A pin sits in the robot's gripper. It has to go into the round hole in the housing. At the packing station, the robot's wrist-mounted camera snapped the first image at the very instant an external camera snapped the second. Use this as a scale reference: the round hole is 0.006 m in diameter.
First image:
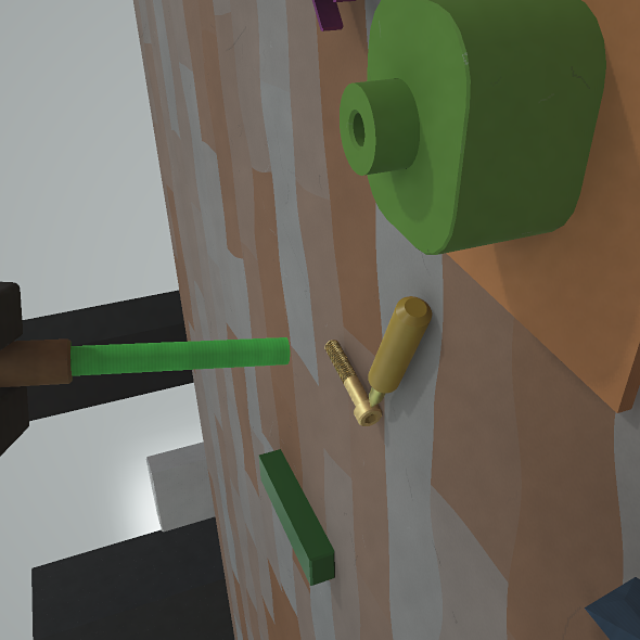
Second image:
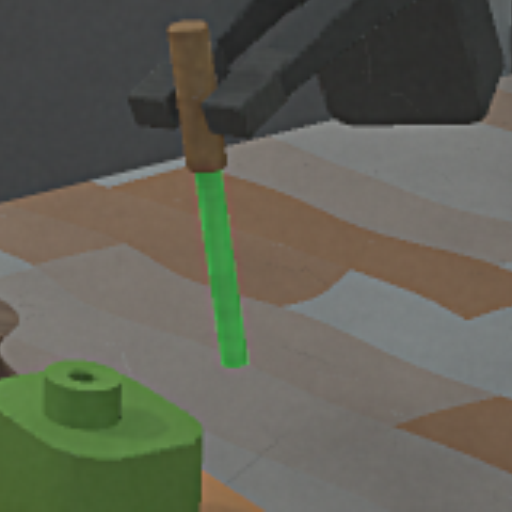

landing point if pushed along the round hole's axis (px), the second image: (231, 444)
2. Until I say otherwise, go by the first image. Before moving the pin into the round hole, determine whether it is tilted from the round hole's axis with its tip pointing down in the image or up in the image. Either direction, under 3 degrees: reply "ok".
down
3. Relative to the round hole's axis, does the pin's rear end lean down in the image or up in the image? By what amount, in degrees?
up, 10 degrees
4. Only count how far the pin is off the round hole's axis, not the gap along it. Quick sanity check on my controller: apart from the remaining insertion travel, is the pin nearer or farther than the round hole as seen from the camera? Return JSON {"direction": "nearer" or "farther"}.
{"direction": "farther"}
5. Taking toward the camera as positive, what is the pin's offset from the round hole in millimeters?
-13.8 mm
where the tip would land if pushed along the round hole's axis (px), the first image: (365, 332)
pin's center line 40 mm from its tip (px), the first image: (70, 361)
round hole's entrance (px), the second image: (83, 375)
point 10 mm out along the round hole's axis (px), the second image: (84, 330)
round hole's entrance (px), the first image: (356, 130)
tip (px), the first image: (286, 350)
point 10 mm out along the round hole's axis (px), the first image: (304, 137)
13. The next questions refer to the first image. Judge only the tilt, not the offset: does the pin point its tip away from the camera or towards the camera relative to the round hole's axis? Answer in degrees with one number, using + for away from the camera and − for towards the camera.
-2
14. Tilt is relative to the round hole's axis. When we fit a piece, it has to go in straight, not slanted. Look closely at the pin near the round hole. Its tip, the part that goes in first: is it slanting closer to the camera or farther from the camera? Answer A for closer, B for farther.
A
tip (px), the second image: (235, 363)
